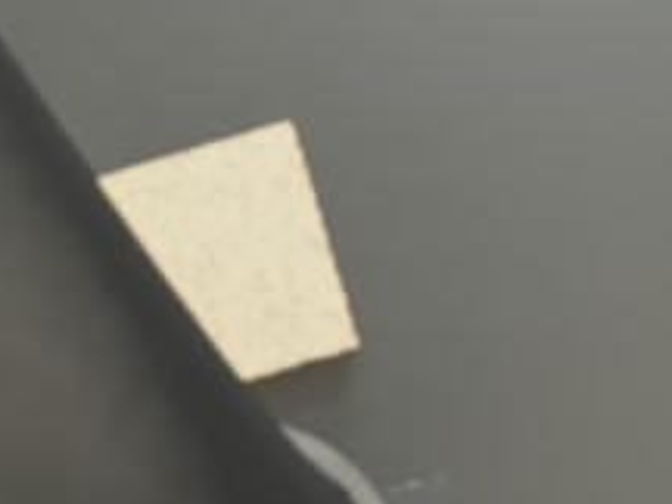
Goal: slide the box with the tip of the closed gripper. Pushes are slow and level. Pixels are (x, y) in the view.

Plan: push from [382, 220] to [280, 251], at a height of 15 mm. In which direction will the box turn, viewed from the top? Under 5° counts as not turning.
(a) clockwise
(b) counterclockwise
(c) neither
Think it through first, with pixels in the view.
In the view, it goes mostly left.
The center of mass is at [217, 267].
The push's line passes through the center of mass.
Pushing left, through the center of mass, slides it with almost no turn.
Answer: c
